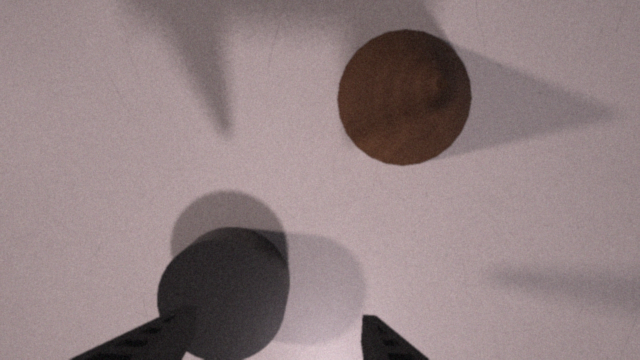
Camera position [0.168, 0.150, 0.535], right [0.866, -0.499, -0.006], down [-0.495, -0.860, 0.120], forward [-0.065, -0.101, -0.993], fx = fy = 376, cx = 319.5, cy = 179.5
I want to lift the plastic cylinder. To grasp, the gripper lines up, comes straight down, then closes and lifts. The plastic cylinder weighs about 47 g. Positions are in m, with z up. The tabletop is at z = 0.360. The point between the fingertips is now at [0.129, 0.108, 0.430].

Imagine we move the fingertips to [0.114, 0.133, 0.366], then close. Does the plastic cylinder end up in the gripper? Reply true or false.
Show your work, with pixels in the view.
Open fingertips: [187, 221] and [293, 227]
Their height above the table: 0.006 m
Way in: clear.
The fingers overlap it by 0.016 m from their tips.
They only catch its edge, so the first finger pushes it aside.
Answer: false
